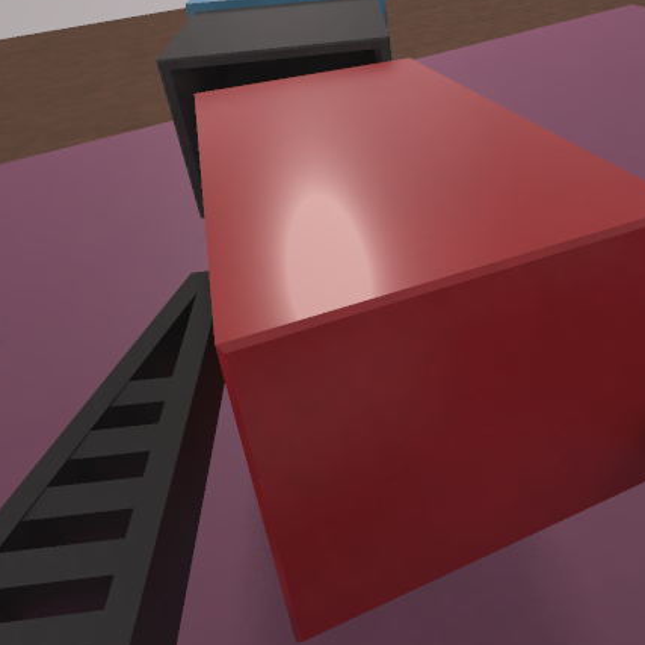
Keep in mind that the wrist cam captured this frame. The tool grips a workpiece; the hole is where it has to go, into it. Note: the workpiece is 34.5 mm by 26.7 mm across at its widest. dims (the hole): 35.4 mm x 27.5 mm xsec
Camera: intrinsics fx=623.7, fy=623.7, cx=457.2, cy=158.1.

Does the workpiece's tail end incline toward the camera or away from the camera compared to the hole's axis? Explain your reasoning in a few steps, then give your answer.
Tip at [320, 151]
50 mm back along its center line: [418, 300]
If it were straight, that would be at [313, 367]
The difference has a component of 58.9 px toward the camera
At about 8.0 px/mm, that's 58.9 / 8.0 = 7.4 mm
Its tail end leans asin(7.4 / 50) = 9° that way, so its tip points away from the camera
Final answer: toward

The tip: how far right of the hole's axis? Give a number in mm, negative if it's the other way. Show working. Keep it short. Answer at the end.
Tip at [320, 151], hole at [291, 131]
Gap along the axis ≈ 9.9 mm
Pushed straight in, it lands at [321, 128]
Its miss has a component of 29.9 px right
Scale that way ≈ 5.64 px/mm
Offset = 29.9 / 5.64 = 5.3 mm
Final answer: +5.3

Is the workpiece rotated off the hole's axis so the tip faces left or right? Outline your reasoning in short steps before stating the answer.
Tip at [320, 151]
50 mm back along its center line: [418, 300]
If it were straight, that would be at [313, 367]
The difference has a component of 96.8 px right
At about 10.13 px/mm, that's 96.8 / 10.13 = 9.6 mm
Its tail end leans asin(9.6 / 50) = 11° that way, so its tip points left
Final answer: left

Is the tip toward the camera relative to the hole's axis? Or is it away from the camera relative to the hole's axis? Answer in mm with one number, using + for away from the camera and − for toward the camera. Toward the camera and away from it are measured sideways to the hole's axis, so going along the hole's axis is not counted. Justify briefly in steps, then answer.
Tip at [320, 151], hole at [291, 131]
Gap along the axis ≈ 9.9 mm
Pushed straight in, it lands at [321, 128]
Its miss has a component of 6.5 px toward the camera
Scale that way ≈ 5.03 px/mm
Offset = 6.5 / 5.03 = 1.3 mm
Final answer: -1.3

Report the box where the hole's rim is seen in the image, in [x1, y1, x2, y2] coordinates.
[169, 48, 395, 209]

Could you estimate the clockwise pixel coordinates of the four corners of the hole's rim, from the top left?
[169, 70], [380, 48], [395, 184], [208, 209]

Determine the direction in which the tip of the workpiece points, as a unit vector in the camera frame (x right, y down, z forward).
[-0.39, -0.31, 0.87]

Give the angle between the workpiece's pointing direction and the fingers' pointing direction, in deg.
26°

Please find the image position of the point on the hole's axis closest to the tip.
[288, 155]
